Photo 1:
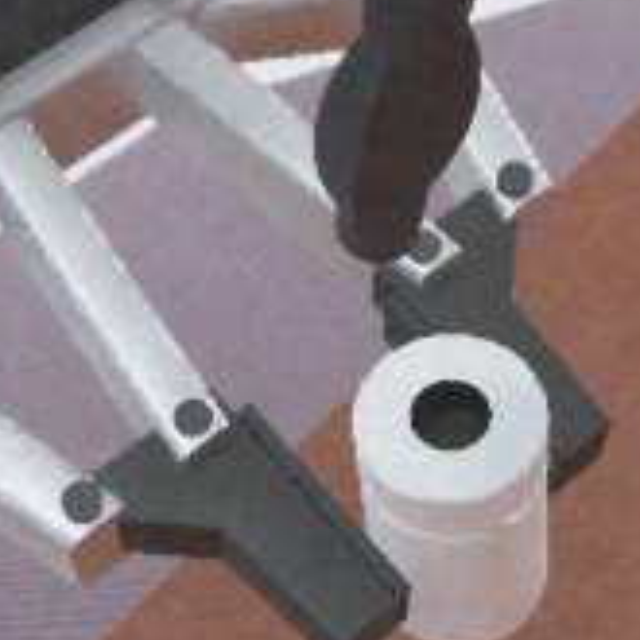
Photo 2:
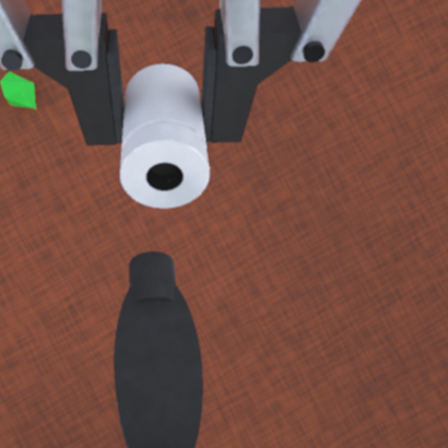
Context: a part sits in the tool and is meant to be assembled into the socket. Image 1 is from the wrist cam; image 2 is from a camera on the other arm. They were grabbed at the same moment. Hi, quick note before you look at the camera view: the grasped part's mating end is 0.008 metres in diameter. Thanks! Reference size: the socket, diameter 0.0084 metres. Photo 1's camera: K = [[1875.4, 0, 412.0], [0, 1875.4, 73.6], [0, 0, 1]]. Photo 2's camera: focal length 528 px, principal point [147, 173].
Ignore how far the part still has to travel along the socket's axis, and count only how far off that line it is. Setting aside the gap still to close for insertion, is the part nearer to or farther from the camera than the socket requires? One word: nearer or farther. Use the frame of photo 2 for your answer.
nearer
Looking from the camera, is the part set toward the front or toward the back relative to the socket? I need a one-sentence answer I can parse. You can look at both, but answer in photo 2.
It is set toward the front.
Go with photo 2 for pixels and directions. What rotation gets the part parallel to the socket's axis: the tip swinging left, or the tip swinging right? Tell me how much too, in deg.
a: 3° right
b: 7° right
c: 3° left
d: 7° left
a
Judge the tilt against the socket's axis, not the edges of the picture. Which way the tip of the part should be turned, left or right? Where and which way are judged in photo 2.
It should be turned to the right.
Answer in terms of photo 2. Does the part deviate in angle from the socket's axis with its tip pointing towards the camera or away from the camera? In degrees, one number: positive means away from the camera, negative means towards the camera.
-10
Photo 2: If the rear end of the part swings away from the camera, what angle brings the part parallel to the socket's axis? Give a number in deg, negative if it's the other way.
-10
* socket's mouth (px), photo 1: [450, 414]
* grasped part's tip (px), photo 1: [377, 227]
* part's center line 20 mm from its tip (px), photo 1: [398, 107]
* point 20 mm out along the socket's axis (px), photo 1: [443, 304]
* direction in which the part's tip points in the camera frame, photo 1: [-0.11, 0.58, 0.81]
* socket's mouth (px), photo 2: [164, 177]
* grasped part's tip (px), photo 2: [151, 262]
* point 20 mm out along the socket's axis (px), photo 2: [166, 243]
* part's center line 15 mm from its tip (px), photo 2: [156, 345]
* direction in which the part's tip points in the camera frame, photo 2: [-0.05, -0.77, 0.63]
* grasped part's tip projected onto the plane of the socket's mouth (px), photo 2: [151, 158]
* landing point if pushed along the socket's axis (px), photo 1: [394, 397]
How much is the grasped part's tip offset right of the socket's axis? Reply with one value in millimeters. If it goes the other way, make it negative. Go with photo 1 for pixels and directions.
-6
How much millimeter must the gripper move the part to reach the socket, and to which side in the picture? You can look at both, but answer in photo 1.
6 mm to the right
